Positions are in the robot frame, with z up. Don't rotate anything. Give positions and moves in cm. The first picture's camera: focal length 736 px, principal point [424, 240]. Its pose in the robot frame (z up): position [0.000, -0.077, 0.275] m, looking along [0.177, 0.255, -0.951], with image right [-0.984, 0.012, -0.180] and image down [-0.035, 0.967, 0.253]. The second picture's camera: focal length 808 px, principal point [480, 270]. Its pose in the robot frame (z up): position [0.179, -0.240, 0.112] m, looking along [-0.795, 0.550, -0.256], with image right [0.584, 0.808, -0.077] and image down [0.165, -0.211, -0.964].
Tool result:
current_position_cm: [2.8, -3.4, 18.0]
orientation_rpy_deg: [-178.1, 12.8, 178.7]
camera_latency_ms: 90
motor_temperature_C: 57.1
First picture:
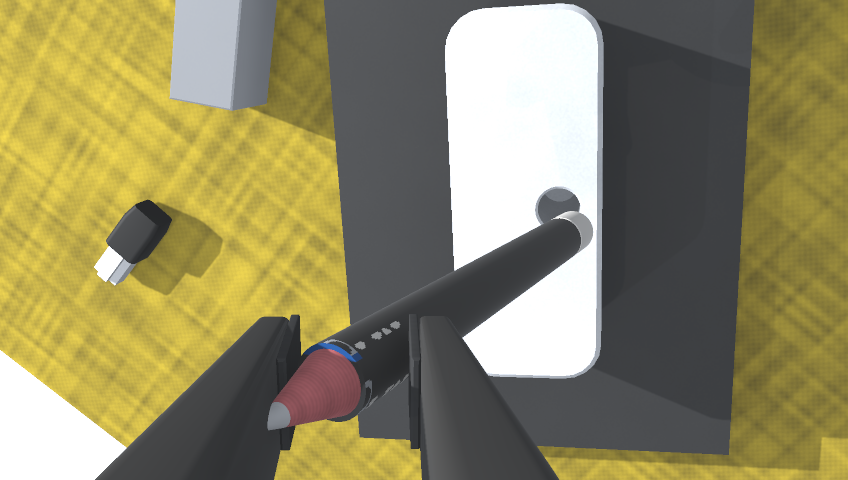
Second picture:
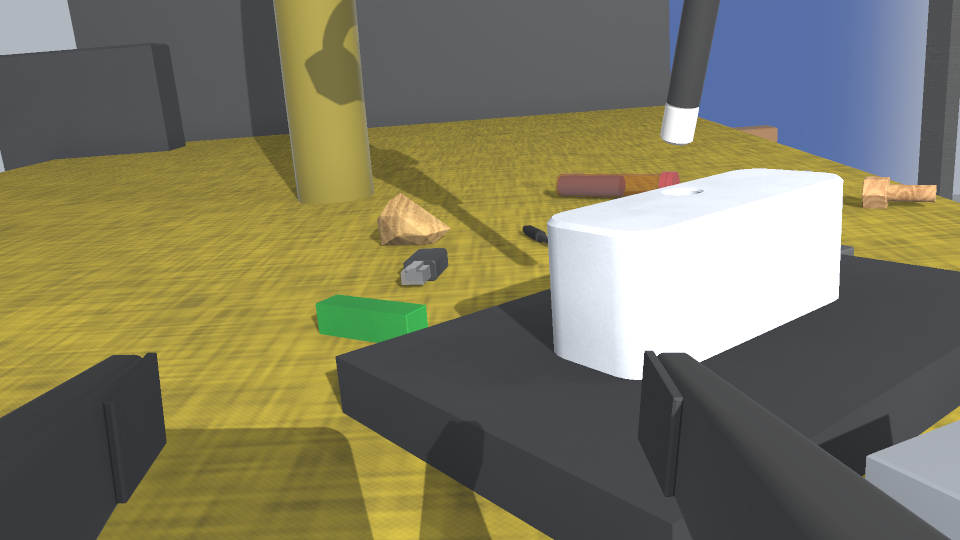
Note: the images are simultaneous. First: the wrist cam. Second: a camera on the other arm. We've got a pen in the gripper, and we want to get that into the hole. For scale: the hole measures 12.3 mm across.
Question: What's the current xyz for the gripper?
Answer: [2.8, -3.4, 18.0]

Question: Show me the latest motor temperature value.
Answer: 57.1 C
